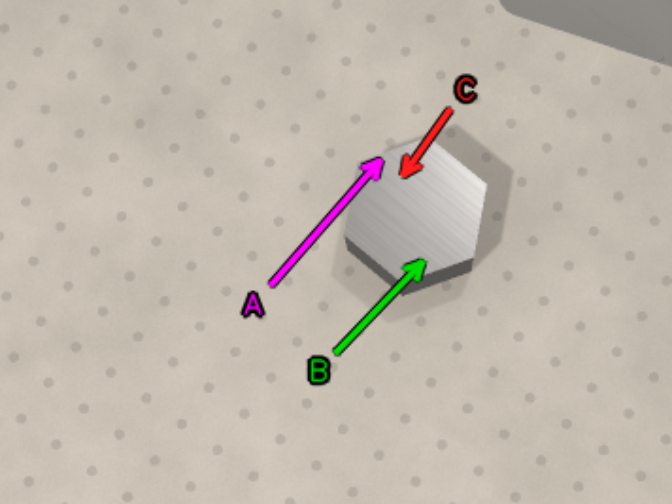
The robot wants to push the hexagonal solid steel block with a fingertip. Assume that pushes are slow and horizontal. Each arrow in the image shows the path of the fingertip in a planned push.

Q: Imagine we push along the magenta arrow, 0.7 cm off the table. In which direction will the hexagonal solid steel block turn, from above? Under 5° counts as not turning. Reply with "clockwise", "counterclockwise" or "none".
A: clockwise
